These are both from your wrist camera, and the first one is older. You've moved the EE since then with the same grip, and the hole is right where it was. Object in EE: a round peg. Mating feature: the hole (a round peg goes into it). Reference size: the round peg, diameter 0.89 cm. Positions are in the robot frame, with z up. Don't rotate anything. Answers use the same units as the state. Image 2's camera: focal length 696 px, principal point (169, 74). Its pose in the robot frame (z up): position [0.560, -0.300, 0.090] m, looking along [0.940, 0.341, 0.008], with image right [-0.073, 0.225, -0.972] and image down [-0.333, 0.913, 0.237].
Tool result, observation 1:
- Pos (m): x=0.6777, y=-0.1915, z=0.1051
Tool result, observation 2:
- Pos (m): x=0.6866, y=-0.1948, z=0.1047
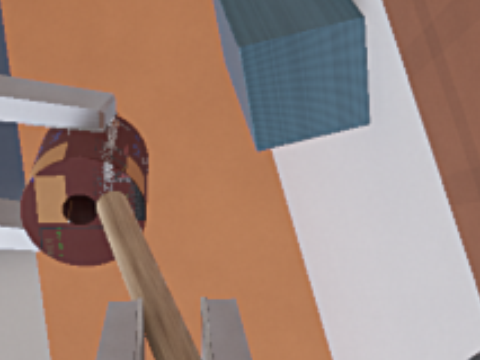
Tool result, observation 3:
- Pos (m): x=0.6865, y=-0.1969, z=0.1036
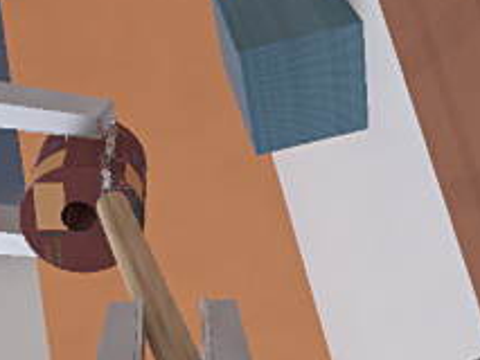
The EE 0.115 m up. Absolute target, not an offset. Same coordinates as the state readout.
x=0.6865, y=-0.1969, z=0.2186

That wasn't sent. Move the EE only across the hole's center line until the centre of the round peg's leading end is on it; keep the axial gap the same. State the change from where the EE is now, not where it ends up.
x=0.0008, y=0.0050, z=0.0119
